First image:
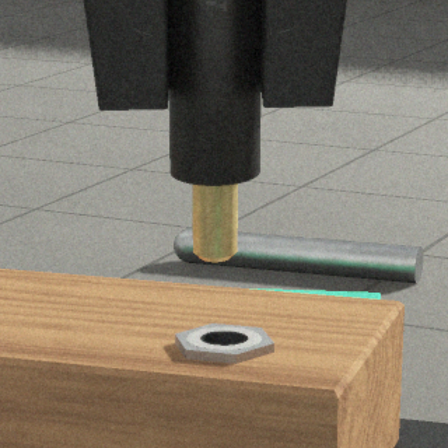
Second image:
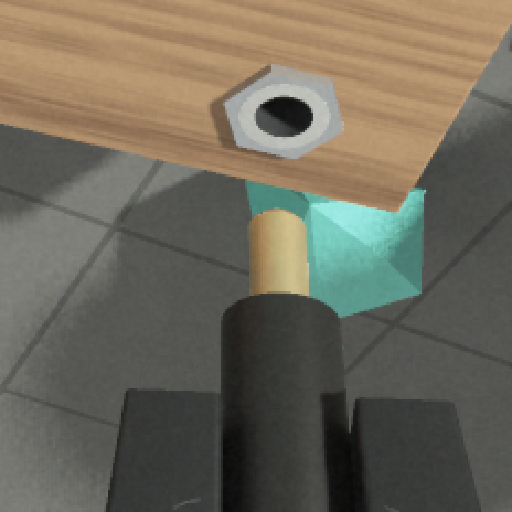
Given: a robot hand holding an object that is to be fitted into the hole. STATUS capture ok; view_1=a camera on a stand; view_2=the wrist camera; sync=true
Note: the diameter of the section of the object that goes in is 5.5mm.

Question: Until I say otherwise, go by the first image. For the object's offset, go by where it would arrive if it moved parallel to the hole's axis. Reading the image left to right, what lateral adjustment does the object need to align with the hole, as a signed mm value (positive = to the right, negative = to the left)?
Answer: +1.2 mm
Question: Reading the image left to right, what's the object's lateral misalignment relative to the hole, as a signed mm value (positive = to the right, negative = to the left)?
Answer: -1.2 mm
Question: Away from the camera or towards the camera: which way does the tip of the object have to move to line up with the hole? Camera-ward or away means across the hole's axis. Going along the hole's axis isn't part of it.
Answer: away
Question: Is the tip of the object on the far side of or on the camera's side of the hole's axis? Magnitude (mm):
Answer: 2.6 mm to the camera's side
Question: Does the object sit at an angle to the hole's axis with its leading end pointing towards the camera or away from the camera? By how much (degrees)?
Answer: 6 degrees away
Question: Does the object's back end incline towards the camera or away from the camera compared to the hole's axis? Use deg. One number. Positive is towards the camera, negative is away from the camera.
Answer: 6
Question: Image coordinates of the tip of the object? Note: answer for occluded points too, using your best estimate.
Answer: (215, 256)
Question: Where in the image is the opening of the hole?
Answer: (224, 338)
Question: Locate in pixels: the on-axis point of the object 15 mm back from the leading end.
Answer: (214, 139)
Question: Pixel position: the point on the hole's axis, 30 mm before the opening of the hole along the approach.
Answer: (225, 102)
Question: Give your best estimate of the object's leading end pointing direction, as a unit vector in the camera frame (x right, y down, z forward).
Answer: [0.03, 0.89, 0.46]
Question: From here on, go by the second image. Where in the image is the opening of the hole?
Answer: (283, 116)
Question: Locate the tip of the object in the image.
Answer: (276, 220)
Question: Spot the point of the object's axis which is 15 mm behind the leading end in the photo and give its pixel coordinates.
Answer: (282, 365)
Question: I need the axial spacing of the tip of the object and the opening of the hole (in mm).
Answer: 11.5
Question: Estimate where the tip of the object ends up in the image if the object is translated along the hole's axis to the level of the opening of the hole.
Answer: (271, 133)
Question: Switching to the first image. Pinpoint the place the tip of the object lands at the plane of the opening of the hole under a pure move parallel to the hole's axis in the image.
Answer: (215, 344)
